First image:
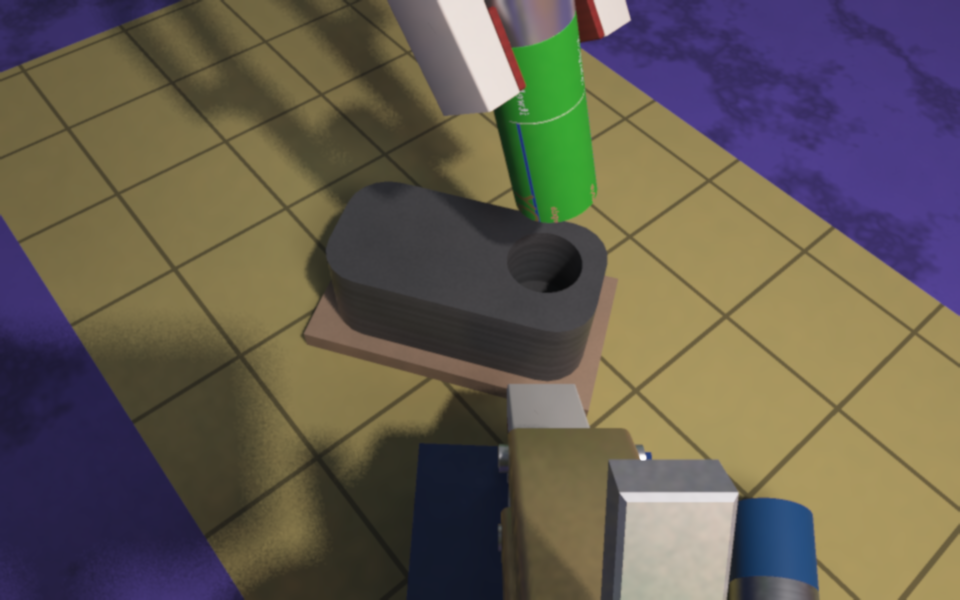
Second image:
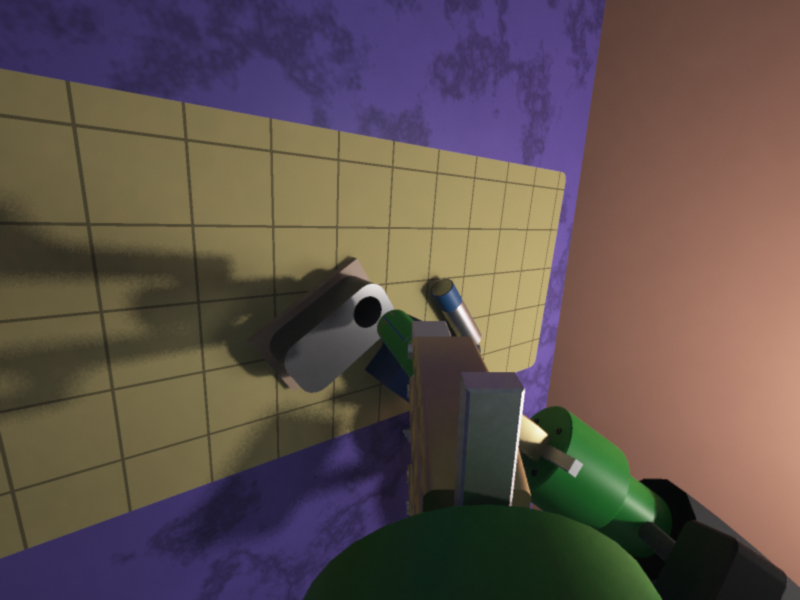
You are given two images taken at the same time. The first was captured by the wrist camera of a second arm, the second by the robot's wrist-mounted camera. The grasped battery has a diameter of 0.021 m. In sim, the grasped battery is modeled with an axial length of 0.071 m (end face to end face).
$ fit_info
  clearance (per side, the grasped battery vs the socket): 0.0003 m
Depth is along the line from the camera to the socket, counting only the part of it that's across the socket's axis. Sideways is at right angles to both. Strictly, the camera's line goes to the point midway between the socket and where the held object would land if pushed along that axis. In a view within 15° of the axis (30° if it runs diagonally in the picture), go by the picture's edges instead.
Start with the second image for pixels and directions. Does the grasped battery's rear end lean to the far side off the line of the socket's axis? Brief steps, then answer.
Leading end at [393, 325]
20 mm back along its center line: [407, 341]
If it were straight, that would be at [414, 336]
The difference has a component of 2.9 px to the near side
At about 1.31 px/mm, that's 2.9 / 1.31 = 2.2 mm
Its rear end leans asin(2.2 / 20) = 6° that way, so its leading end points to the far side
Answer: no
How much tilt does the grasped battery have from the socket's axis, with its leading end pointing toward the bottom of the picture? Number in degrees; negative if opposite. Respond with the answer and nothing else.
-13
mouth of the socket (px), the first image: [544, 262]
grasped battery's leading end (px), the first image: [555, 193]
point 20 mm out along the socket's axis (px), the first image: [552, 215]
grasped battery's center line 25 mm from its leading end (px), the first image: [541, 114]
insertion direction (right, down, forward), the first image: [-0.03, 0.57, 0.82]
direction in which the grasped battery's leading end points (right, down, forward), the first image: [0.21, 0.61, 0.76]
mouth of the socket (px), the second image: [368, 312]
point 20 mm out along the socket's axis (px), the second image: [385, 321]
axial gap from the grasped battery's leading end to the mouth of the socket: 28.4 mm
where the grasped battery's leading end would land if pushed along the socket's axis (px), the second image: [368, 312]
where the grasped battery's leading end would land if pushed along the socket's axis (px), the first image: [544, 262]
